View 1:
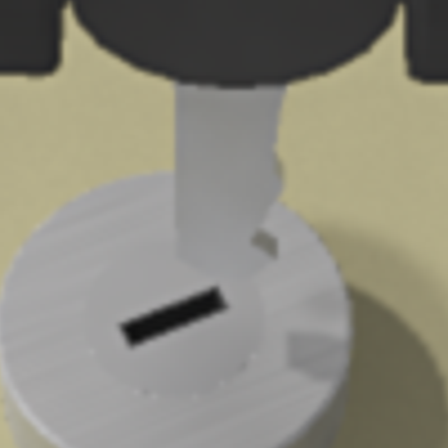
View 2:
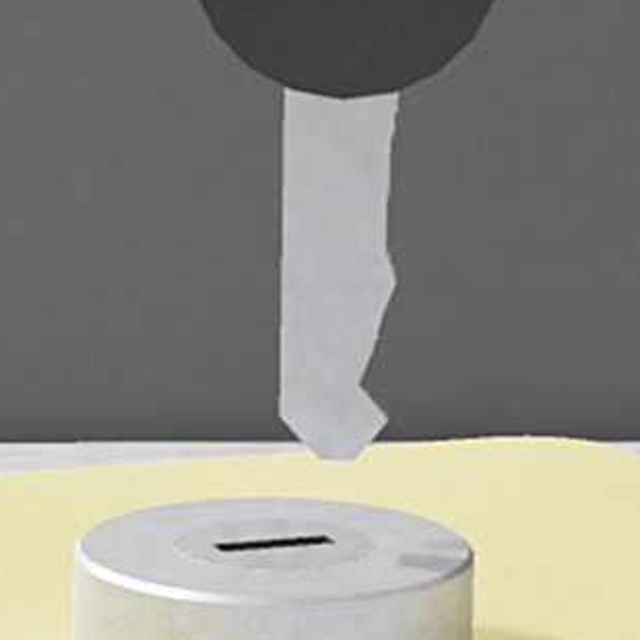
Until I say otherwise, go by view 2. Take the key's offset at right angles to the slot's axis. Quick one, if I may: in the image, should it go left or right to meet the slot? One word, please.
left

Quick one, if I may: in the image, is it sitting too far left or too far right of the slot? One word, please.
right
